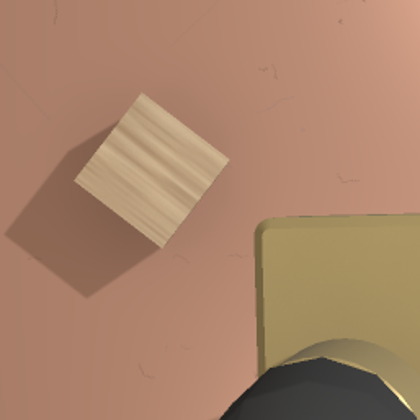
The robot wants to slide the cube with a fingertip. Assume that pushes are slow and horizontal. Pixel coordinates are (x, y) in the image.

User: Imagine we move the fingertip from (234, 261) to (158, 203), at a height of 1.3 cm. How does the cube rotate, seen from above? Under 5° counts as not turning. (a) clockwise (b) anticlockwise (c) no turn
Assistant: a
